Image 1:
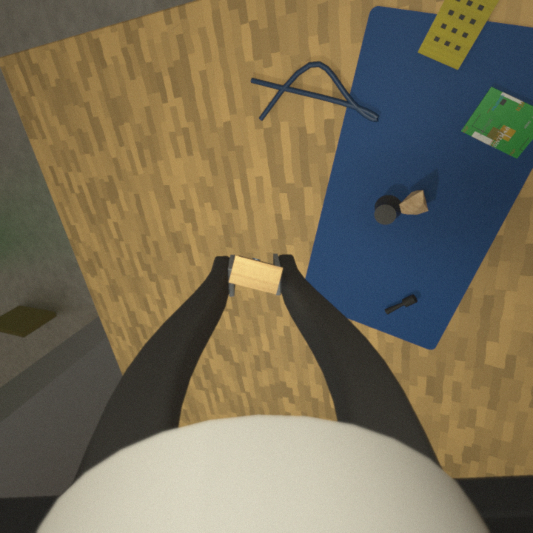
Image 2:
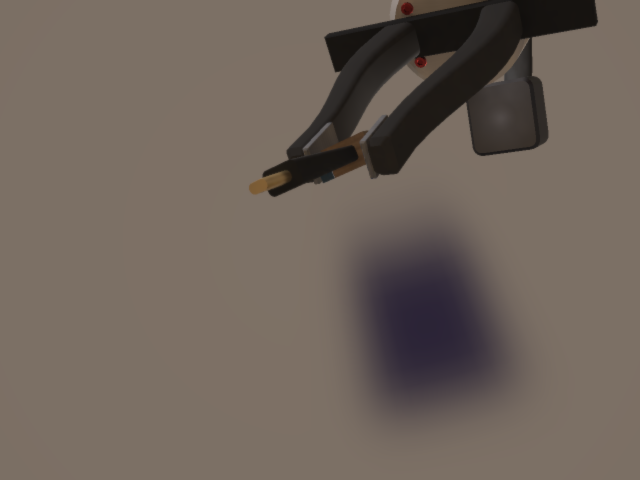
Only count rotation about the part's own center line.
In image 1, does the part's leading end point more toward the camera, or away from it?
away
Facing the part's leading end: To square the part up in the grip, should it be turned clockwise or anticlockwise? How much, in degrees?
clockwise, 16 degrees
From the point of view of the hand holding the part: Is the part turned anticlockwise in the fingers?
no
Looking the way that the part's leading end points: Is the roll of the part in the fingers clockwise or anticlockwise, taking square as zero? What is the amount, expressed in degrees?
clockwise, 16 degrees
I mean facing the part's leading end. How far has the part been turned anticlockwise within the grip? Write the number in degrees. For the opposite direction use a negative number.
16
